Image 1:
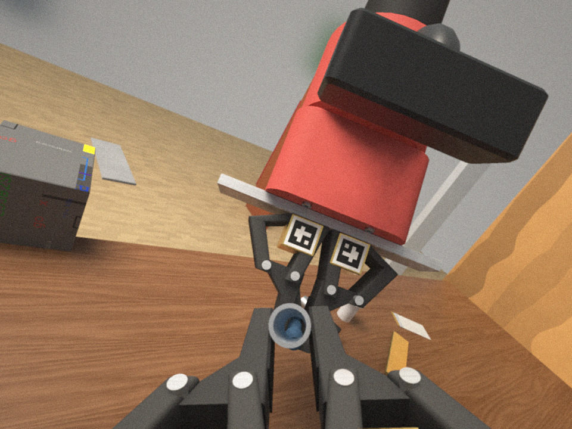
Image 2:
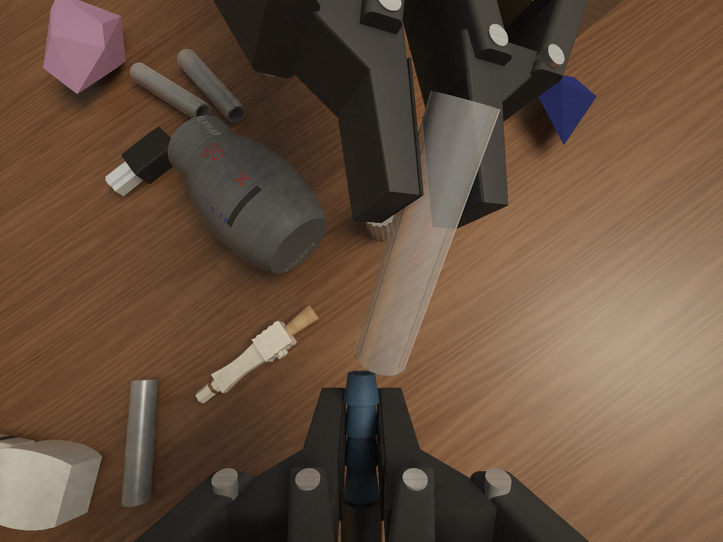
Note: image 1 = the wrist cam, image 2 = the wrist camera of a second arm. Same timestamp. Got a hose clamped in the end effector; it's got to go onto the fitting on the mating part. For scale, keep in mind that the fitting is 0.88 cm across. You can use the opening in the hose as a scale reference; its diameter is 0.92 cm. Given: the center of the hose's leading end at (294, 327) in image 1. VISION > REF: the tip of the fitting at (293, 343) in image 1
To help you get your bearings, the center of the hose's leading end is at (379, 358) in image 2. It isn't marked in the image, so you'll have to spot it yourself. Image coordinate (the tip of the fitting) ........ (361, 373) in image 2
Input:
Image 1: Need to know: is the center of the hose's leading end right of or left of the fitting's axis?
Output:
right
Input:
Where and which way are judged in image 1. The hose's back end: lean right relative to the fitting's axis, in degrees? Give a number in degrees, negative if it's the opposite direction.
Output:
-2
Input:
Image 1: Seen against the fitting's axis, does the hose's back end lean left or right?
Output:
left
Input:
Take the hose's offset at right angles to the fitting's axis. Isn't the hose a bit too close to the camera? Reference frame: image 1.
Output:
Yes
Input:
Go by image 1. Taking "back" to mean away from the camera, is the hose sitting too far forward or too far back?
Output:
too far forward
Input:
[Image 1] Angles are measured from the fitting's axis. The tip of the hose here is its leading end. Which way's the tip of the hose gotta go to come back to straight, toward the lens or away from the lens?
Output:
Toward
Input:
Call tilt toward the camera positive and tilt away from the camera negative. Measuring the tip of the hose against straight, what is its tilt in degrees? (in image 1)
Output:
-32°
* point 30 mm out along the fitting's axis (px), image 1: (295, 393)
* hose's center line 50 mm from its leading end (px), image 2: (456, 126)
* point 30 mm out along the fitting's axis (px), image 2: (361, 253)
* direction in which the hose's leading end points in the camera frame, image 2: [-0.24, 0.88, 0.42]
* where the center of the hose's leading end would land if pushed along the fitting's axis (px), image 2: (379, 382)
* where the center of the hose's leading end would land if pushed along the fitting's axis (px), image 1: (294, 321)
